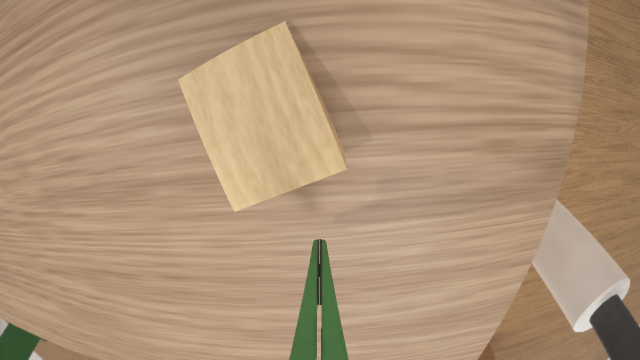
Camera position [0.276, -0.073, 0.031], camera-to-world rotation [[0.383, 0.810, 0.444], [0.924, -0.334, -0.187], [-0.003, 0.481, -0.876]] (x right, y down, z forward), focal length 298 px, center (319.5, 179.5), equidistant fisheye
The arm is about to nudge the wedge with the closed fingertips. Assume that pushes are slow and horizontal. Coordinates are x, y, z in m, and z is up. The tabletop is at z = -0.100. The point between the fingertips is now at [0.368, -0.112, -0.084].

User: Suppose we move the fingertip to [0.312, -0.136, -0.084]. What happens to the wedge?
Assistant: It slides, and turns clockwise by about 30° (seen from above).

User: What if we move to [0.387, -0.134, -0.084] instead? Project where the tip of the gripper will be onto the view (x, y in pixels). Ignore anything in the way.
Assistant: [297, 278]

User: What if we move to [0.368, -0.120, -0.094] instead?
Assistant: [305, 235]

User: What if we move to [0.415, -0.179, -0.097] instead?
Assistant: [257, 302]

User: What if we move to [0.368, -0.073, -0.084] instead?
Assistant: [393, 219]

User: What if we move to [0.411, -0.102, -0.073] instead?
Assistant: [366, 303]

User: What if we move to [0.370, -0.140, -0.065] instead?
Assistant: [269, 286]

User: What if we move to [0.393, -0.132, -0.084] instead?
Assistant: [304, 284]

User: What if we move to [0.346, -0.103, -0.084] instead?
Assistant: [320, 204]
